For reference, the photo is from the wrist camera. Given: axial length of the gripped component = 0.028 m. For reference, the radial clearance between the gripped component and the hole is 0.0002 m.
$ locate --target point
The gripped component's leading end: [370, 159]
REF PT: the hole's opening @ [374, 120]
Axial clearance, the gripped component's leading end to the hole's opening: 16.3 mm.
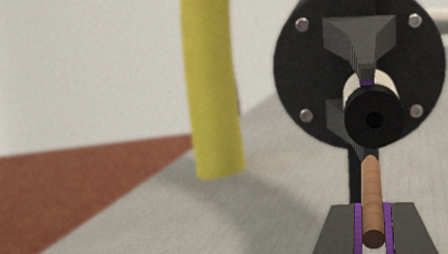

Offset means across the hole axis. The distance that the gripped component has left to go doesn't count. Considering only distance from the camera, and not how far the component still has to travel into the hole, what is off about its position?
It is too far from the camera
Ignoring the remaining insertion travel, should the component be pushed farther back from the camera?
No.
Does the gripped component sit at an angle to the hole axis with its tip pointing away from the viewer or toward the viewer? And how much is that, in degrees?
8° toward
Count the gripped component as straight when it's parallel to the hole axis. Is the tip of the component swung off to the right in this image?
Yes.
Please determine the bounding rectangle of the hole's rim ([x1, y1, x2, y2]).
[365, 111, 383, 128]
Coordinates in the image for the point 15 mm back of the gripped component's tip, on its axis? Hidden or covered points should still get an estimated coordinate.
[372, 198]
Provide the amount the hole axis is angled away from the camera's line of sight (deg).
20
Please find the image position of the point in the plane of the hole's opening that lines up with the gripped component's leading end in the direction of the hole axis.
[366, 134]
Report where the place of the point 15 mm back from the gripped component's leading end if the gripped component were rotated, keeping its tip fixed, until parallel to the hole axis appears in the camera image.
[374, 189]
